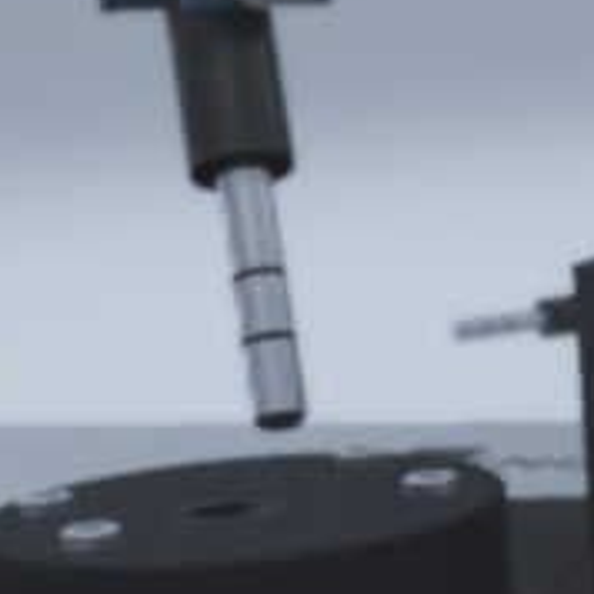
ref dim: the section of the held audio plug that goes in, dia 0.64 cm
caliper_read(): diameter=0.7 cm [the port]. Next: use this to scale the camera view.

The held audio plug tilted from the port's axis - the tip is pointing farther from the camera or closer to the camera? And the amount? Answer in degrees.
Closer, 24°
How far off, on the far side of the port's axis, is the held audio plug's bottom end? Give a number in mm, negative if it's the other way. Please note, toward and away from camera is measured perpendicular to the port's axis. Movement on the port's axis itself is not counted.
14
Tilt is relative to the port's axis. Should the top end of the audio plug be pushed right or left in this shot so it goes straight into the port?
Right.
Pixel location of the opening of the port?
x=223, y=510
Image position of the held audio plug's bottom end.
x=281, y=426
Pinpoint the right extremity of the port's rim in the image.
x=257, y=507
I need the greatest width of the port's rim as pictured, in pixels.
68 px
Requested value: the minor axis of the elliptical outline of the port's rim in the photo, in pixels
13 px
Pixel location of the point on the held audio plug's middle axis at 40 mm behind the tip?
x=230, y=90
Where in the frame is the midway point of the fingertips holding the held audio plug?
x=215, y=8
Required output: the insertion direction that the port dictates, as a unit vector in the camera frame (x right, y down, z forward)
[0.08, 0.98, 0.18]
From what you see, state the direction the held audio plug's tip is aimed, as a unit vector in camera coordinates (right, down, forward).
[0.16, 0.96, -0.23]
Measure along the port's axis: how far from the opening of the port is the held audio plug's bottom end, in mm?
6 mm
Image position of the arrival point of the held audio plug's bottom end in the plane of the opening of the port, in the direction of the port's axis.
x=286, y=479
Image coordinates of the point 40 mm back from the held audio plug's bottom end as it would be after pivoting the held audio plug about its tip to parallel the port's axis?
x=246, y=53
